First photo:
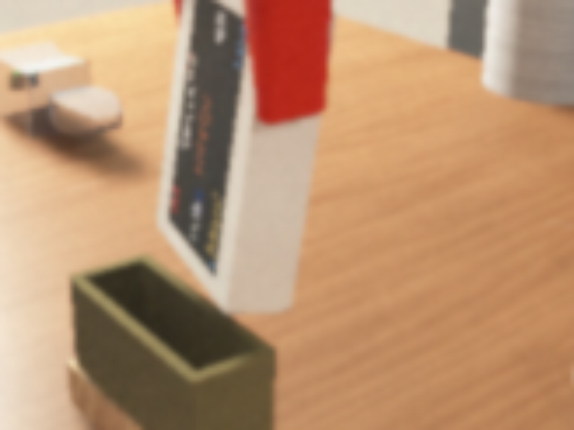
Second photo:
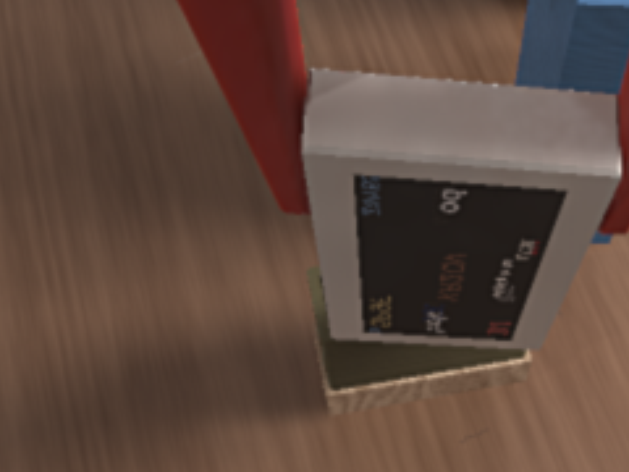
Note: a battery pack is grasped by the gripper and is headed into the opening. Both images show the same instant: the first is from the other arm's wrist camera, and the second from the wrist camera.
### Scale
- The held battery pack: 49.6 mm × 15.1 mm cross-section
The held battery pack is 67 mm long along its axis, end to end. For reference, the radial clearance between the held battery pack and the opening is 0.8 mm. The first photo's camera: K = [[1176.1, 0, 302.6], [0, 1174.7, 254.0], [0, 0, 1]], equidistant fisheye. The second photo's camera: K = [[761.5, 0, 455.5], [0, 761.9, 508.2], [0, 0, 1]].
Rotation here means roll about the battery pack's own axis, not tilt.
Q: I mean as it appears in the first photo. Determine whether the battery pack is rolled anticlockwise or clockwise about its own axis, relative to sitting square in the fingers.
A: anticlockwise

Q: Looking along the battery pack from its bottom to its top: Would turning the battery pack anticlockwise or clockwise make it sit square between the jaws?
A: anticlockwise

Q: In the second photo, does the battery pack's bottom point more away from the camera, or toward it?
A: away

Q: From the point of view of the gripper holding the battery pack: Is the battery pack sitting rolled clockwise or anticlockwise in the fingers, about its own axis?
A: anticlockwise

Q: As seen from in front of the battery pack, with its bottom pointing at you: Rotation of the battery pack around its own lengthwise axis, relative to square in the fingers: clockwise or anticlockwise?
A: clockwise

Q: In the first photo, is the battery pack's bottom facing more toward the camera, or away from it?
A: away
